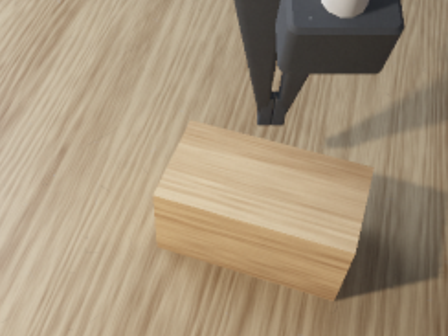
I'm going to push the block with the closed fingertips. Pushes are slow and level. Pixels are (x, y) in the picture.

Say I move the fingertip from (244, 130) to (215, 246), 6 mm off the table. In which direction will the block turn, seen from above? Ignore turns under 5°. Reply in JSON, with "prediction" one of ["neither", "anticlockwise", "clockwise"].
{"prediction": "anticlockwise"}
